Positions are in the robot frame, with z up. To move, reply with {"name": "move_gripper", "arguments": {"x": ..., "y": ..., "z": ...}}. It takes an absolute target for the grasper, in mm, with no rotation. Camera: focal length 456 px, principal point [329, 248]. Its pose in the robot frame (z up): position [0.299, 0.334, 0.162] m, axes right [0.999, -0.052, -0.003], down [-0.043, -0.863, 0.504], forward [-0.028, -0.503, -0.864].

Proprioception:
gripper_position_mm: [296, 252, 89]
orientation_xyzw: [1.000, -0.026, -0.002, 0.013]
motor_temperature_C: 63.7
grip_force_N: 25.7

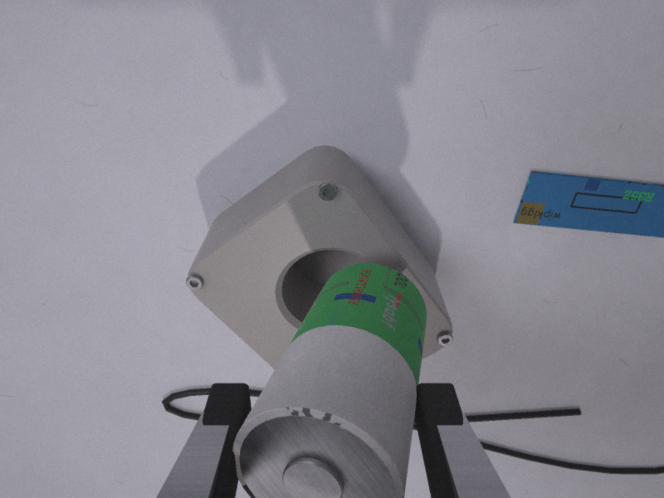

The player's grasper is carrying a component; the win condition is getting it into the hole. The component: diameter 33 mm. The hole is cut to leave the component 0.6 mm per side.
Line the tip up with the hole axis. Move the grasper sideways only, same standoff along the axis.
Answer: {"name": "move_gripper", "arguments": {"x": 283, "y": 246, "z": 89}}

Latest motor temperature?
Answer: 63.7 C
